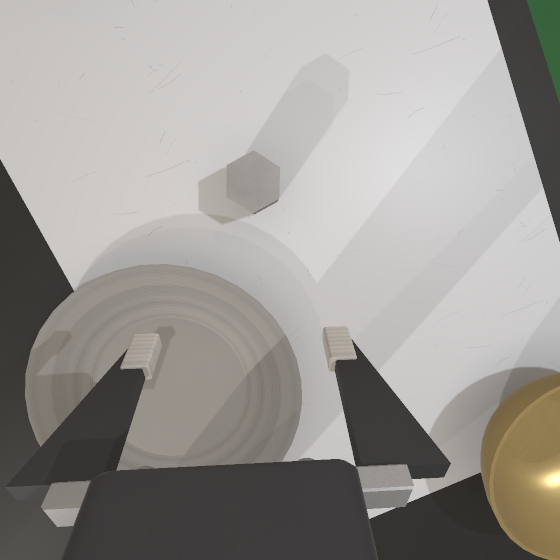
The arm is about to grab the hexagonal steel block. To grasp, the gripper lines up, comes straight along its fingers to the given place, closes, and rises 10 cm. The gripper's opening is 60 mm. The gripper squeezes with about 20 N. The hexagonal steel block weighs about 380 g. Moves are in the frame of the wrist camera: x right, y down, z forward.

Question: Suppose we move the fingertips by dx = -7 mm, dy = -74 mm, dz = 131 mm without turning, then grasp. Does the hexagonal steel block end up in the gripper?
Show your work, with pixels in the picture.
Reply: Open fingertips: (210, 209) and (292, 207)
Their height above the table: 23 mm
Way in: clear.
The fingers overlap it by 13 mm from their tips.
They meet a corner or a slope.
That's too steep for friction to hold.
Answer: No.

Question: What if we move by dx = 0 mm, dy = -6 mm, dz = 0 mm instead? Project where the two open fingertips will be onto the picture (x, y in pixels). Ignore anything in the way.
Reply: (160, 324) and (322, 318)

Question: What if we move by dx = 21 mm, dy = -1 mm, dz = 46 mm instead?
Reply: (233, 321) and (352, 317)
